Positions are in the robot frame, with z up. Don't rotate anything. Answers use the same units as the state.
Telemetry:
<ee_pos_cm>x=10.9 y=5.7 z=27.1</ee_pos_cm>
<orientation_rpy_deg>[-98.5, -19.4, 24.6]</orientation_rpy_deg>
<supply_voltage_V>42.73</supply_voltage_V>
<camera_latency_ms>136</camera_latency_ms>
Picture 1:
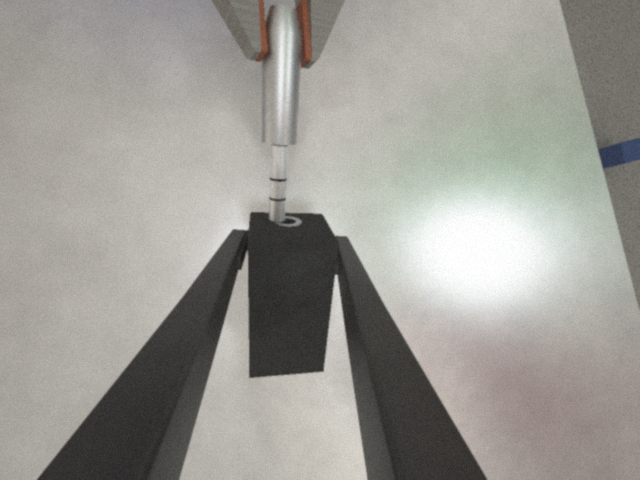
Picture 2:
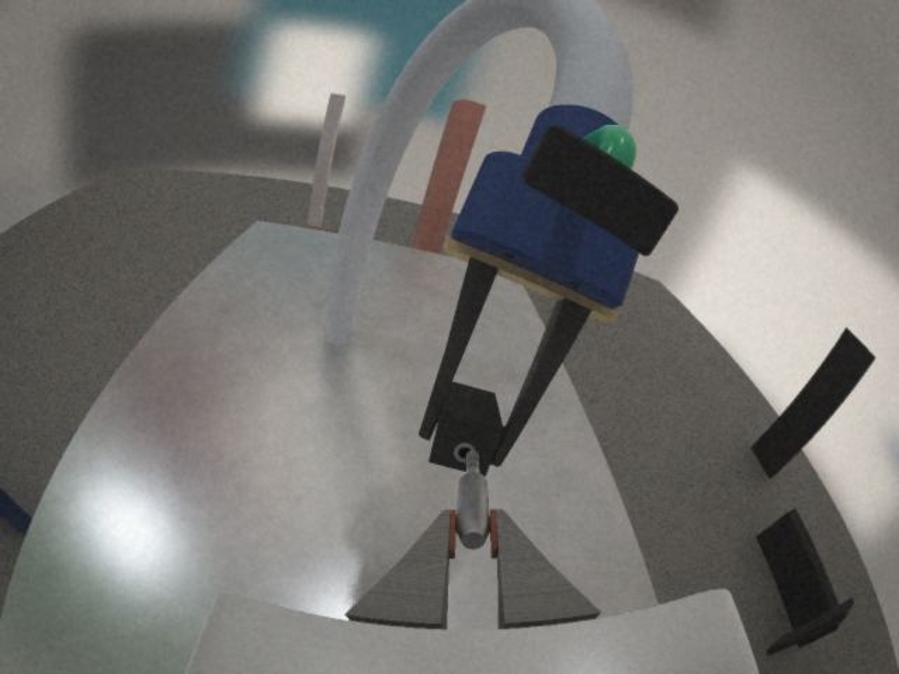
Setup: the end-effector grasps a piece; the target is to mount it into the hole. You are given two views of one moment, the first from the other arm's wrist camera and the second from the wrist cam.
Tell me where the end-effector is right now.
x=10.9 y=5.7 z=27.1
